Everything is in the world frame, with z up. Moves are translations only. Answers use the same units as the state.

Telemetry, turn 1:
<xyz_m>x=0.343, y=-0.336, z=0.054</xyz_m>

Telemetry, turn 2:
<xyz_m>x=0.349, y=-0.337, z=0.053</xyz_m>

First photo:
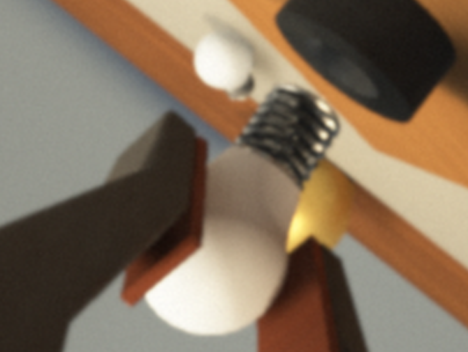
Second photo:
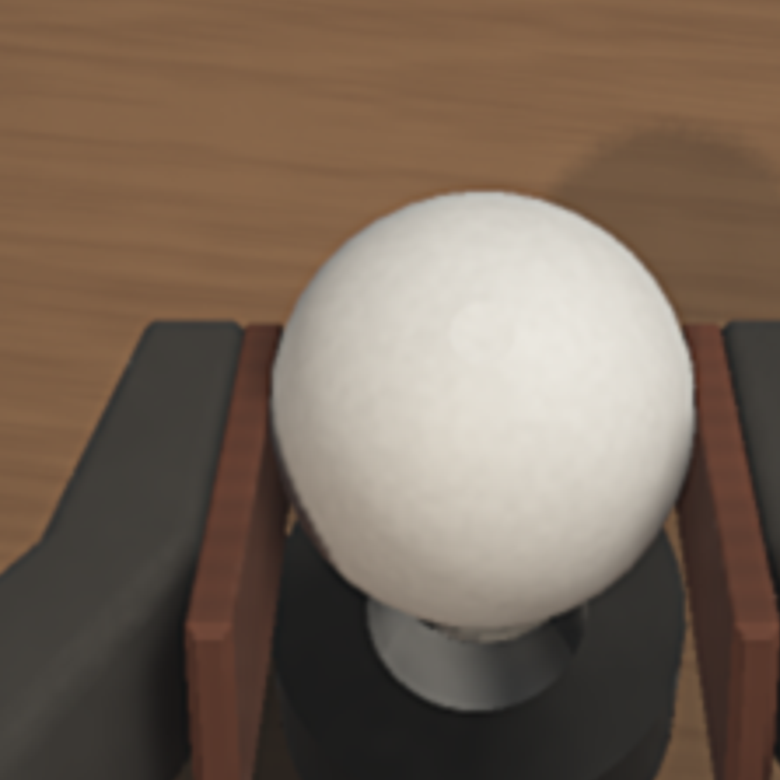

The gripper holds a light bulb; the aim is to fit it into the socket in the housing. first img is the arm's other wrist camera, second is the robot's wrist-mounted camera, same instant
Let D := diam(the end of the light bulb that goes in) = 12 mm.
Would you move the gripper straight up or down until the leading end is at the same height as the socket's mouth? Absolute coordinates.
x=0.349, y=-0.337, z=0.045
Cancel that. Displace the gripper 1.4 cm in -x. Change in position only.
x=-0.014, y=0.000, z=0.000
